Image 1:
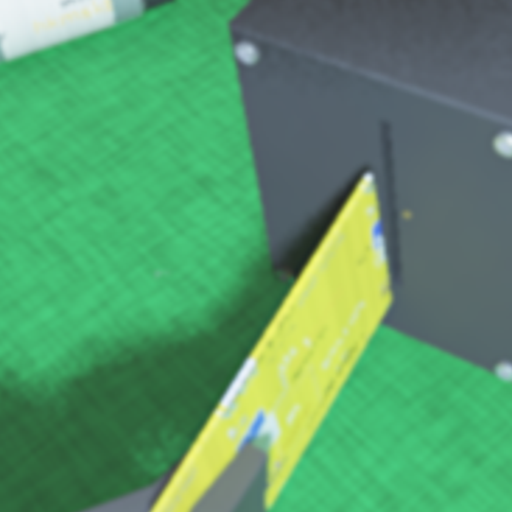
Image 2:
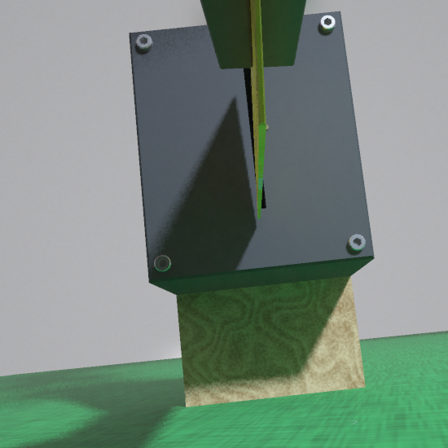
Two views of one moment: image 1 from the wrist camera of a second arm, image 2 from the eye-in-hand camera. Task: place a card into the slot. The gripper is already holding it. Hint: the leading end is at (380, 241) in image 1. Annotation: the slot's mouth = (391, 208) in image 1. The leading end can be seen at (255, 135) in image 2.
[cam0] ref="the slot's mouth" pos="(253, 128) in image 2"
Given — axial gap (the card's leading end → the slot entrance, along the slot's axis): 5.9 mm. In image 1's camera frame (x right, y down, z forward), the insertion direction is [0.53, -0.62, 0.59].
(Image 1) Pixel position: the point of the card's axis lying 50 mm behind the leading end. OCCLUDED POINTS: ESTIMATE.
(267, 426)
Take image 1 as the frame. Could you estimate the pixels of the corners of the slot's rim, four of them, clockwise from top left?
(379, 118), (389, 122), (402, 287), (393, 283)
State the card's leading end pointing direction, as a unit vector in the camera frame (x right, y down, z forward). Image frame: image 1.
[0.49, -0.72, 0.48]
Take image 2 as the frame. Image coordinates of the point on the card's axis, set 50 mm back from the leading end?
(254, 53)
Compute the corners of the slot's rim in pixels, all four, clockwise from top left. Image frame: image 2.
(241, 52), (248, 51), (266, 208), (258, 209)
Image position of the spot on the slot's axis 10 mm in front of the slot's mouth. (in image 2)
(252, 113)
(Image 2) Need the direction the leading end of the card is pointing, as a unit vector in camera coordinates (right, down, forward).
[-0.03, -0.04, 1.00]
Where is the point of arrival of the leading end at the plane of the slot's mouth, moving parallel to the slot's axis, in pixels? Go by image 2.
(255, 143)
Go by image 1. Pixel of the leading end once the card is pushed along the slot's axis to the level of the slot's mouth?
(393, 223)
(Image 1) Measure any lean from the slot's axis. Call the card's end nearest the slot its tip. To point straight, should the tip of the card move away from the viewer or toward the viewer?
away
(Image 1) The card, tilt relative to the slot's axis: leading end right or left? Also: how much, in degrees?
left, 5°
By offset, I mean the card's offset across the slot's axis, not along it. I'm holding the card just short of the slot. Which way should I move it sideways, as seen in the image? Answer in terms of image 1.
Left.
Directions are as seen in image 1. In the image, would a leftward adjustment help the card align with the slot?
Yes
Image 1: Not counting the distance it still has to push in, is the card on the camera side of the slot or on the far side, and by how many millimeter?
On the far side, 4.7 mm.
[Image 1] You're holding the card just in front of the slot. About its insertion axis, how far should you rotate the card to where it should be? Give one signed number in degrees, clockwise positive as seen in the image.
-4°
